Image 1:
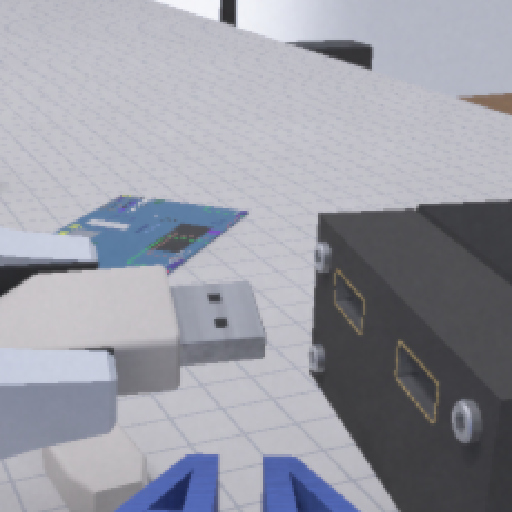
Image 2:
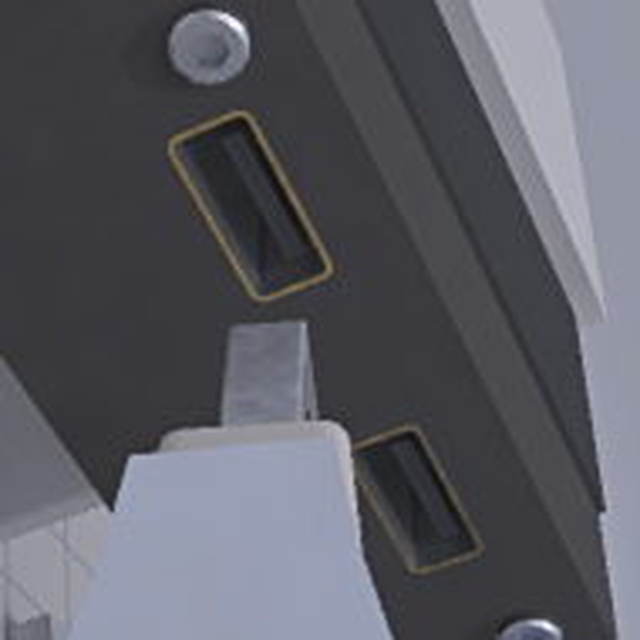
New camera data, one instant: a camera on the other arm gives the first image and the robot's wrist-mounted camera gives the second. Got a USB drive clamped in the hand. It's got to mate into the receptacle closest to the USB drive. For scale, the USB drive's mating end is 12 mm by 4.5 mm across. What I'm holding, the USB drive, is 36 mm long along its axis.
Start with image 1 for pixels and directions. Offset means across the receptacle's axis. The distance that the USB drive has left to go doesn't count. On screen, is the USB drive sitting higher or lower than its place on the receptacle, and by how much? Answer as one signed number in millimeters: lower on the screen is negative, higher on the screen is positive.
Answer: -1.6 mm

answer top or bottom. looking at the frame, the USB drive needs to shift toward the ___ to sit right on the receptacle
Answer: top

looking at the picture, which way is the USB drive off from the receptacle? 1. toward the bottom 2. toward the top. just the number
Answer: 1

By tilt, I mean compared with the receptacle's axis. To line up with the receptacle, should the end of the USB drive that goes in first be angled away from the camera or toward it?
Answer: away

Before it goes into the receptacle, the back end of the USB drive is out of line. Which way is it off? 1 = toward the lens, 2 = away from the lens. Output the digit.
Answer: 2

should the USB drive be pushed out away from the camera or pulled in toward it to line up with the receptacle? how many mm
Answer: pushed out away from the camera, 3.8 mm

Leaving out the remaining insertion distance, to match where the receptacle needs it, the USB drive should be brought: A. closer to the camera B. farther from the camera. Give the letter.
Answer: B
